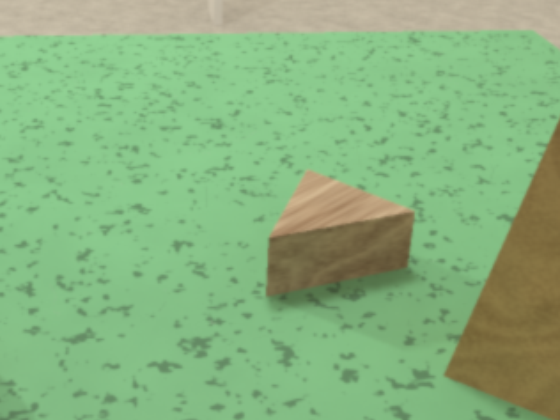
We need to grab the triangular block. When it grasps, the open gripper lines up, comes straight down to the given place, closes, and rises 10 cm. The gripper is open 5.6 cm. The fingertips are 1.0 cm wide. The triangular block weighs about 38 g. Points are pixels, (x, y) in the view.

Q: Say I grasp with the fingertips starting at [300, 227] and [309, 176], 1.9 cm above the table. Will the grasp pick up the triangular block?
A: No.
